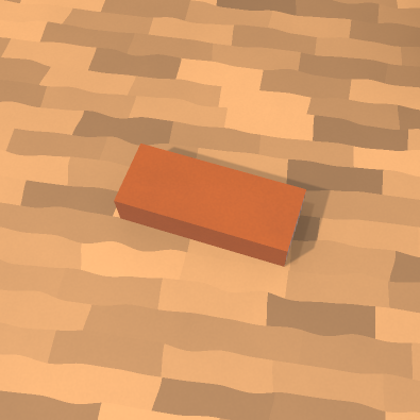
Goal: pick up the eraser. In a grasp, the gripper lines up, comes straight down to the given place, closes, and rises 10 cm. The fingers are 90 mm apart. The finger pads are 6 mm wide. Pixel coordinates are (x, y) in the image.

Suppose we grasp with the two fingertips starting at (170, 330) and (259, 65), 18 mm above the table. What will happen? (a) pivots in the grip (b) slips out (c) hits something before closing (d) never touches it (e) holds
d
